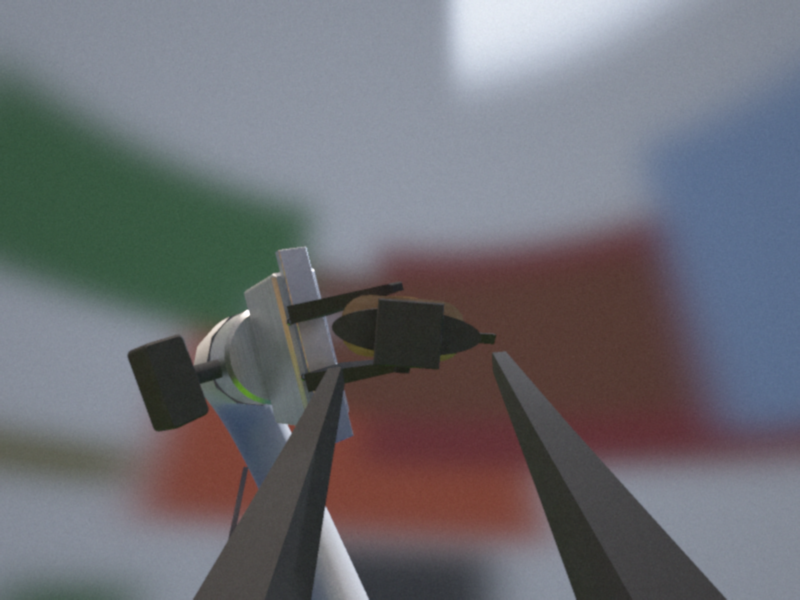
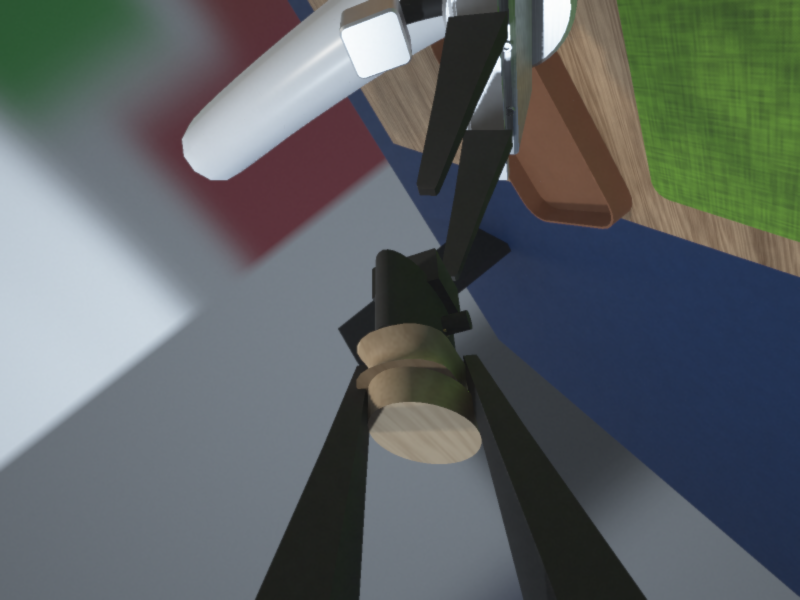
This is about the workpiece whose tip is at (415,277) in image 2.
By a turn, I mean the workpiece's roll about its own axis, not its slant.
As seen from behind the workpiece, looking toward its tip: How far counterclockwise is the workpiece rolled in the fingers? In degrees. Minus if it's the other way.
19.0

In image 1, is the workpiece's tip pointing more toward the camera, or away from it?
Toward

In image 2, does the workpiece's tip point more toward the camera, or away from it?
Away

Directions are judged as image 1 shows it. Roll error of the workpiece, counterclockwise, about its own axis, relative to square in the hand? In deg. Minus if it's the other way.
-19.0

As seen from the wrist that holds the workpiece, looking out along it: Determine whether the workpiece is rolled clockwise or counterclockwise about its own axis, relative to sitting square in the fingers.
Counterclockwise
